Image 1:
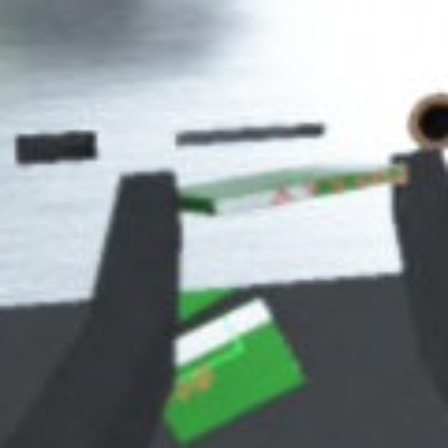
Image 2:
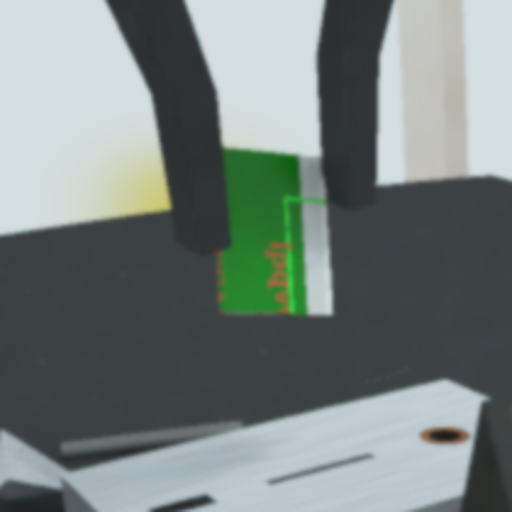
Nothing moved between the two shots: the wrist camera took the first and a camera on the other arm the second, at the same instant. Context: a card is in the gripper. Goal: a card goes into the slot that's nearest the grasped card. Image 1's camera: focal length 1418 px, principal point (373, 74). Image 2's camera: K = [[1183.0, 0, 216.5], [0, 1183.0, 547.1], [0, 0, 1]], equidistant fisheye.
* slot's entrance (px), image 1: (252, 134)
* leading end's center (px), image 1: (237, 184)
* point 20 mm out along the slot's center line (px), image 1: (267, 180)
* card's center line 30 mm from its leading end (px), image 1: (307, 189)
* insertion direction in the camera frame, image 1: [-0.20, -0.29, 0.94]
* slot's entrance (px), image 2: (321, 468)
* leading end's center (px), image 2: (277, 314)
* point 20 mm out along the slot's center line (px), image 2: (317, 373)
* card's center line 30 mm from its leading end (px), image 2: (268, 162)
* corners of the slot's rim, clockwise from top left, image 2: (264, 481), (369, 453), (375, 456), (270, 485)
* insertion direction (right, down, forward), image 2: [0.07, 0.89, 0.45]
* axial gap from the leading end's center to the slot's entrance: 32.0 mm
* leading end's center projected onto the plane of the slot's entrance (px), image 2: (286, 467)
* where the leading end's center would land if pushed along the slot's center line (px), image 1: (216, 109)

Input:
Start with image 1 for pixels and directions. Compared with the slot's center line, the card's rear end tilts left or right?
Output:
right

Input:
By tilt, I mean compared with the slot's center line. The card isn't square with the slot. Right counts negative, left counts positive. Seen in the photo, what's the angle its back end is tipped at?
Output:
-15.3°

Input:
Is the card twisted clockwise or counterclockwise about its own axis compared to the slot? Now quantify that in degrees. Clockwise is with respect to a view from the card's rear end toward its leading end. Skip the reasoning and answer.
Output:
counterclockwise, 3.5 degrees

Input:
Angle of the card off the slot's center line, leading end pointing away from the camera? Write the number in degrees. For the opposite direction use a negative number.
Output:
+16.2

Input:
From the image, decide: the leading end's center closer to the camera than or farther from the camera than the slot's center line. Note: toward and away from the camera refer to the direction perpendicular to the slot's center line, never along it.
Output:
closer

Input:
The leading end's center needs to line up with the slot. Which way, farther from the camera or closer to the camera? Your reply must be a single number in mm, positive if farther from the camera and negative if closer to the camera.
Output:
+5.8

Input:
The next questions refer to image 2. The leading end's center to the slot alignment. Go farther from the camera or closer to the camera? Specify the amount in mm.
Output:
closer, 1.3 mm
